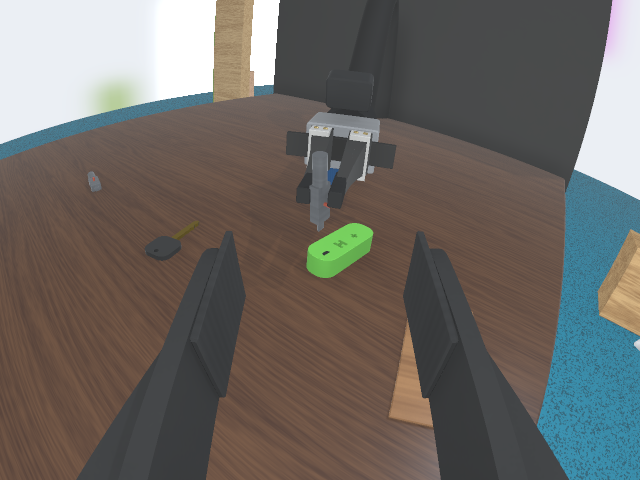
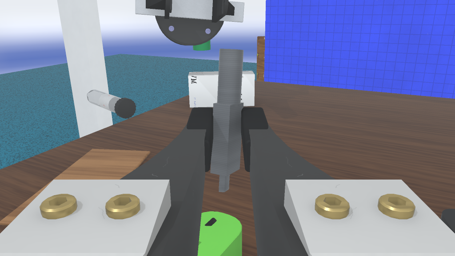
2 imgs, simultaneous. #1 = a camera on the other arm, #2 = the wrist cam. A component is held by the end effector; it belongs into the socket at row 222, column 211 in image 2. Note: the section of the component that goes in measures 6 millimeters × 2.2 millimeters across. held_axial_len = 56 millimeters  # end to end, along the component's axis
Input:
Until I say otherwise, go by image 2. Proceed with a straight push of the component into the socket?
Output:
No. Swing the component's rear end 4 degrees left and 9 degrees closer to the camera, pivoting on its tip. Twist it 3 degrees clockwise, as seen from its rear end. Shift the component 5.8 mm left and 2.5 mm farther from the camera. Then guide it straight in.
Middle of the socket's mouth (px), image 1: (325, 252)
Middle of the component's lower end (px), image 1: (320, 229)
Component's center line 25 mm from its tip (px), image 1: (320, 198)
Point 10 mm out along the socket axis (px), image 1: (327, 240)
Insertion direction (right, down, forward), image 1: [-0.09, 0.84, 0.54]
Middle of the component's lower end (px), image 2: (224, 190)
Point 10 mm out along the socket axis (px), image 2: (210, 201)
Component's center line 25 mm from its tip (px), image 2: (227, 129)
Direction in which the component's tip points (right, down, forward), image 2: [-0.05, 0.98, 0.19]
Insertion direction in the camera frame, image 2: [0.01, 0.94, 0.33]
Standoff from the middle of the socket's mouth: 16.7 mm
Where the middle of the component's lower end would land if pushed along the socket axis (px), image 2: (225, 225)
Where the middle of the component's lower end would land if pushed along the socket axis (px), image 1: (317, 249)
